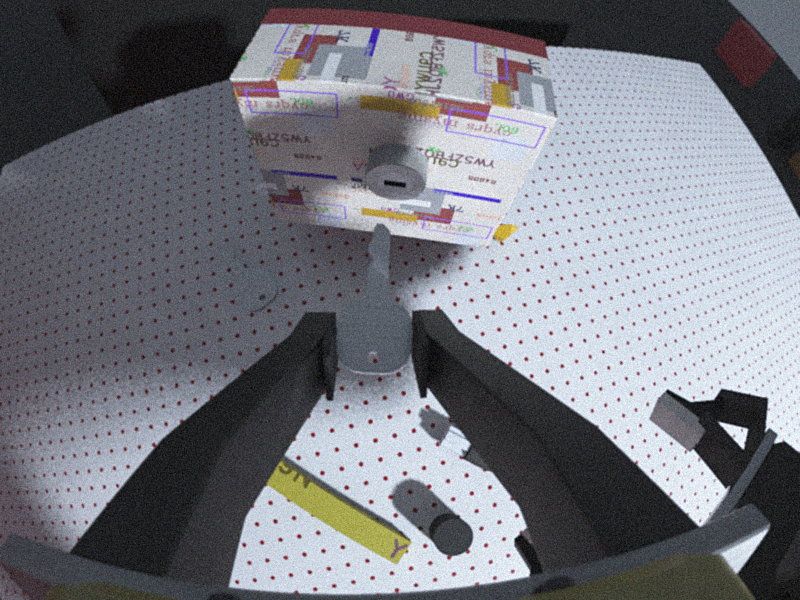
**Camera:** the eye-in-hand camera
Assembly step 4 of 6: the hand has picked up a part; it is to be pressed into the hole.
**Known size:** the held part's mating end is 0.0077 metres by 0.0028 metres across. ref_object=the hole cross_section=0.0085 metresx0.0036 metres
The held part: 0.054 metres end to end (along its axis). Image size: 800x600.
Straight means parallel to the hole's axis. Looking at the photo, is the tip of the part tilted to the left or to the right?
To the left.
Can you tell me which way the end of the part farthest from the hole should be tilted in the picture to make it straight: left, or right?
Left
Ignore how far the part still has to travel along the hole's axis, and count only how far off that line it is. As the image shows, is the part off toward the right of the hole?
No
